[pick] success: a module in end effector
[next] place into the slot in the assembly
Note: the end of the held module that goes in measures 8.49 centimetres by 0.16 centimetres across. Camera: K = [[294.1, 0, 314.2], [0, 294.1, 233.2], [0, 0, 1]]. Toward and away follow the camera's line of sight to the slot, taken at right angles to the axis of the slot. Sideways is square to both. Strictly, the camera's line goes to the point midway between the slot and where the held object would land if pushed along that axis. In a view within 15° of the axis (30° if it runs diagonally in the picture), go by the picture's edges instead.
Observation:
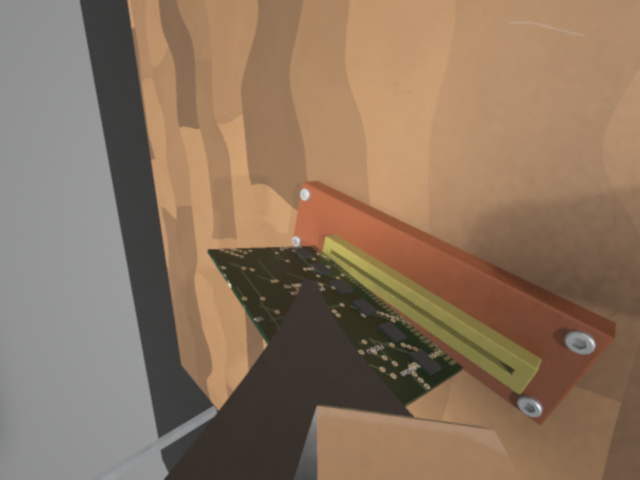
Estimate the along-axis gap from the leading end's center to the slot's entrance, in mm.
6
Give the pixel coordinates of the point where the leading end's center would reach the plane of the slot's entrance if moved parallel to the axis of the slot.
(379, 289)
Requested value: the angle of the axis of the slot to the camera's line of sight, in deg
38
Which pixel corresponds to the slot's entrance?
(401, 298)
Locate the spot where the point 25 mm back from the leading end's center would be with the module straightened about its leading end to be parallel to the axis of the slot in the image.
(332, 314)
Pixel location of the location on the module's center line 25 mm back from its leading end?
(328, 302)
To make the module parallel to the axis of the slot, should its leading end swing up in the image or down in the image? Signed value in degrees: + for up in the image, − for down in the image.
10
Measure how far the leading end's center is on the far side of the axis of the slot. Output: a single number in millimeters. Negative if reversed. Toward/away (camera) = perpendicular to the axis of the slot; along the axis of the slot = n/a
8
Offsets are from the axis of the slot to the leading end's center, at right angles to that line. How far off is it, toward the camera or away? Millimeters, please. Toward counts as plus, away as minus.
-8 mm
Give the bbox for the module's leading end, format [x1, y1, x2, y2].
[316, 247, 458, 366]
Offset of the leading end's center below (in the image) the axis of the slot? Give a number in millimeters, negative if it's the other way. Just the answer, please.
-8
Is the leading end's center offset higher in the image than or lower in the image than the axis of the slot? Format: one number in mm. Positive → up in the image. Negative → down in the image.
8
